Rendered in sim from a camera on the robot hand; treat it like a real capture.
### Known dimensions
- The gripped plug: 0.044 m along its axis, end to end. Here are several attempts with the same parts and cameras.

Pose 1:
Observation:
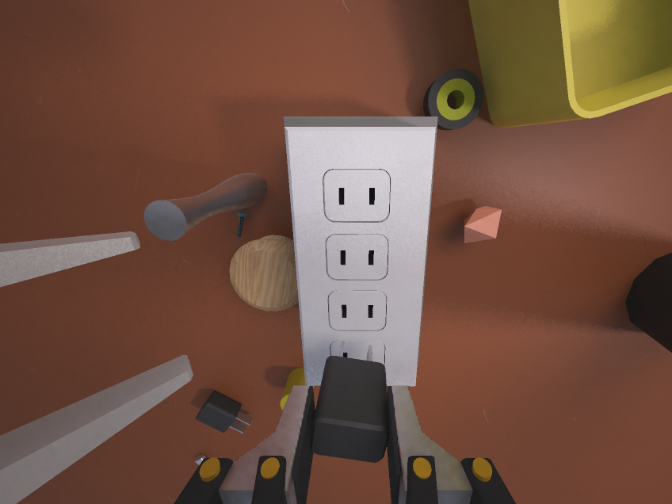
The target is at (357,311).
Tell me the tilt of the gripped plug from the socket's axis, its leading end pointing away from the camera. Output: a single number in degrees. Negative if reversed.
0
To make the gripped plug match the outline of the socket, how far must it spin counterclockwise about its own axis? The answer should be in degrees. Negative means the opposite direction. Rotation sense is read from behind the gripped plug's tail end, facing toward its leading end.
9
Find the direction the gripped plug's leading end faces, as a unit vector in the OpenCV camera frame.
[0.03, -0.31, 0.95]

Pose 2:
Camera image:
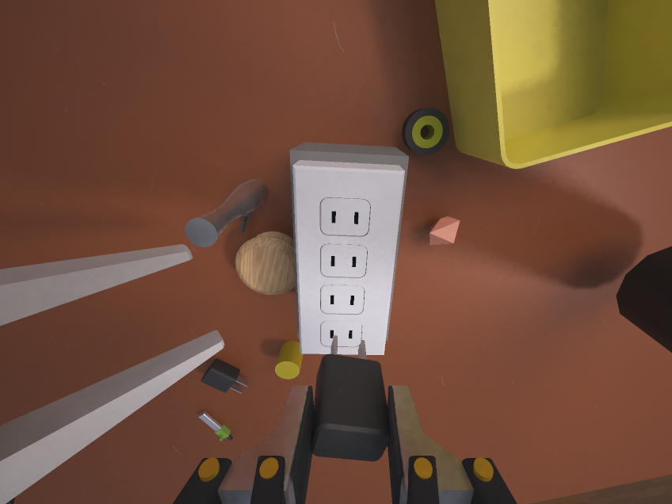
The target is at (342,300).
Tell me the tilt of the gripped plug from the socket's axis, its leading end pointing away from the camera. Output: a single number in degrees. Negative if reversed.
-1
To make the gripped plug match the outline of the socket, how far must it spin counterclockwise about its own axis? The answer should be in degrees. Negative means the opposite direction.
13
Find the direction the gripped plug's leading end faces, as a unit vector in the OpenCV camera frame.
[-0.07, -0.41, 0.91]

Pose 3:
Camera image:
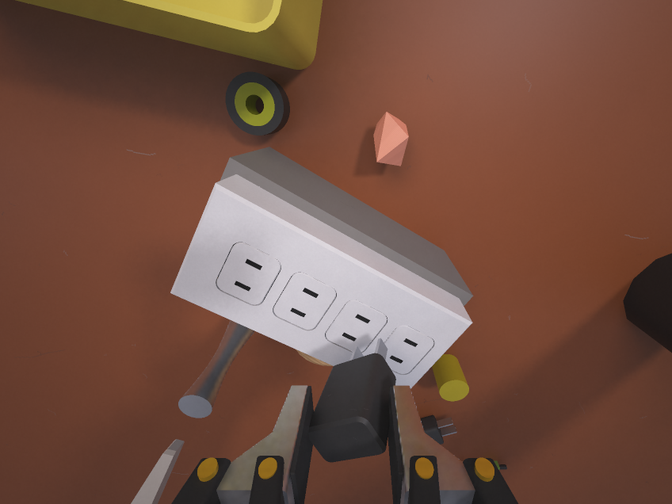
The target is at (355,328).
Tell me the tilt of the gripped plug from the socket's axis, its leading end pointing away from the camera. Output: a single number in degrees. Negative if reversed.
3
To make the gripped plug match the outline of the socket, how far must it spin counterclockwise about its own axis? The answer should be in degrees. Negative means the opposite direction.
28
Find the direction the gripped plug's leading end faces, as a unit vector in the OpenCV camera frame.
[0.23, -0.33, 0.92]

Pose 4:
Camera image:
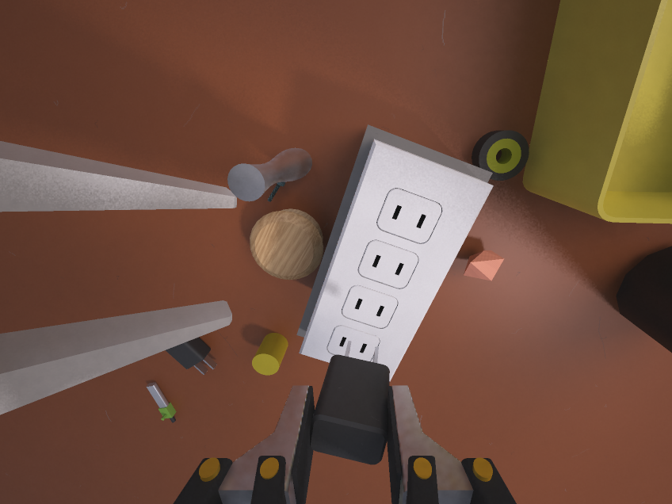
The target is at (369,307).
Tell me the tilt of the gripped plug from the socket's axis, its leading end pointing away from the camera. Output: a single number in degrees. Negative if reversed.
3
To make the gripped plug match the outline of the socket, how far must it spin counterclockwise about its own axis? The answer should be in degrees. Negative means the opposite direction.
-10
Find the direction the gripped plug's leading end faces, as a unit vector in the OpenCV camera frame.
[0.11, -0.30, 0.95]

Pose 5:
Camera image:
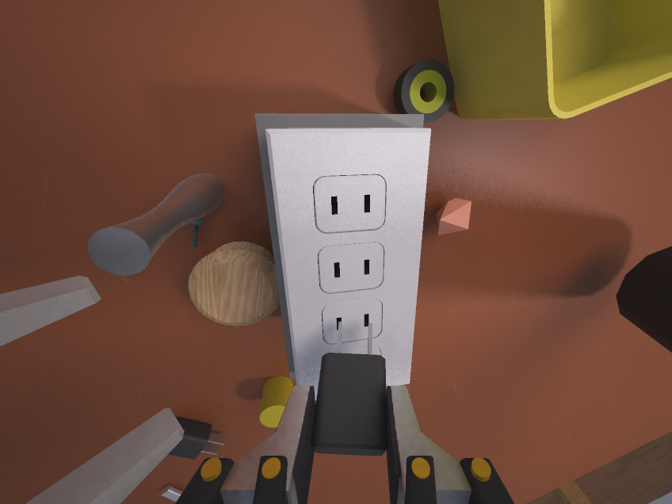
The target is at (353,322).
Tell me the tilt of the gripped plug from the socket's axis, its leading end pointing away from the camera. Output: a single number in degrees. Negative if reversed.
-21
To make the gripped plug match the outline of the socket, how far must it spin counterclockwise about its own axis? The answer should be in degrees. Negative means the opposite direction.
0
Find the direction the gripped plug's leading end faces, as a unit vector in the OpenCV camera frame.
[0.03, -0.72, 0.70]

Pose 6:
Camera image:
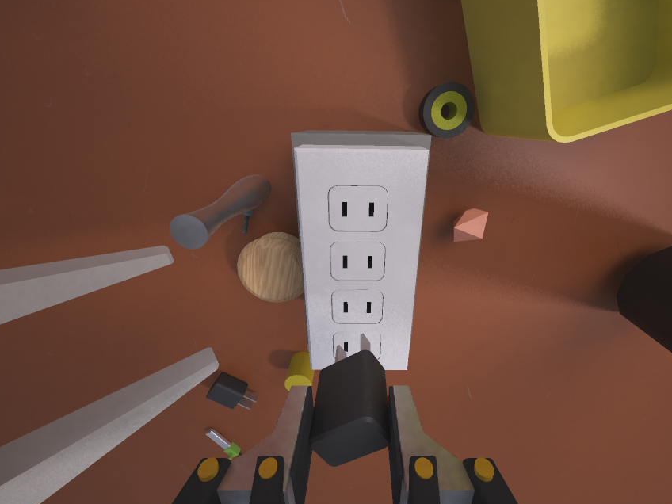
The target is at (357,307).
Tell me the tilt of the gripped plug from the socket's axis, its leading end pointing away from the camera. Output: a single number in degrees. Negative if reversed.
0
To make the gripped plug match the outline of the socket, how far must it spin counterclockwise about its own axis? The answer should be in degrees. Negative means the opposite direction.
-32
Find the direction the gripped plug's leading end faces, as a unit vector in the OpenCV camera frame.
[0.00, -0.38, 0.92]

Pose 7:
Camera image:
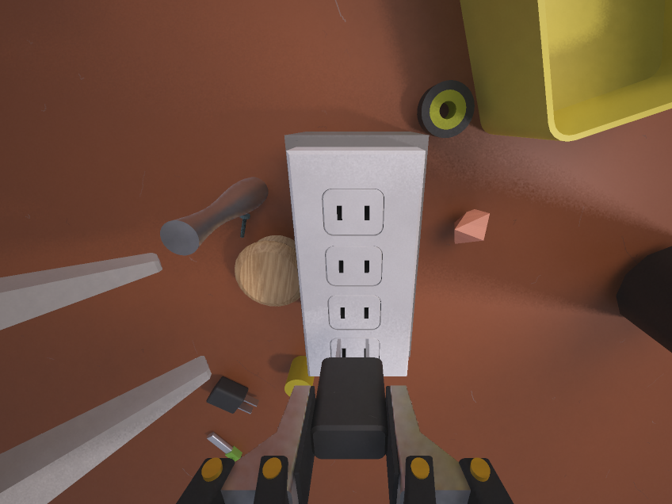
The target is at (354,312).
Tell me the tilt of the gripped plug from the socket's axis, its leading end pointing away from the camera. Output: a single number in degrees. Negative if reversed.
0
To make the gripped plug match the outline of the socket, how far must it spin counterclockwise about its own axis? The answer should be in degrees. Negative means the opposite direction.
0
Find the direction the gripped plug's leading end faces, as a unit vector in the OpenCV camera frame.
[0.00, -0.38, 0.92]

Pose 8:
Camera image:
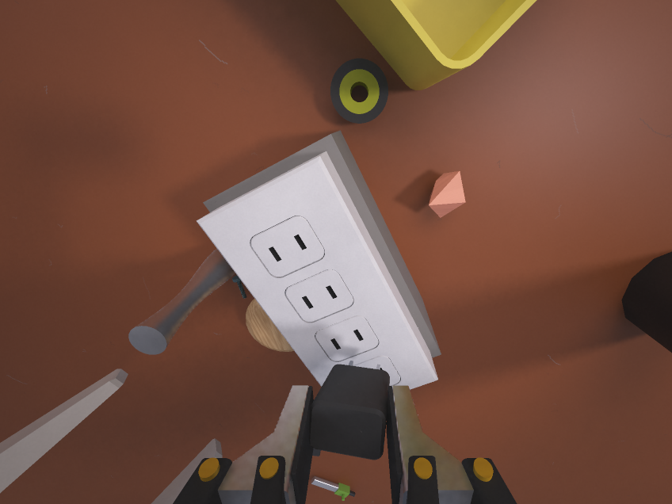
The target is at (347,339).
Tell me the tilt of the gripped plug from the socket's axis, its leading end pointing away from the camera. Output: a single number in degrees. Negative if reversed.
23
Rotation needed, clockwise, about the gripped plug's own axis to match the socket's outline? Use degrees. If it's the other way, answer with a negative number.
-29
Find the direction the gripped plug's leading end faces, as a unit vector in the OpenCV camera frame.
[0.15, 0.01, 0.99]
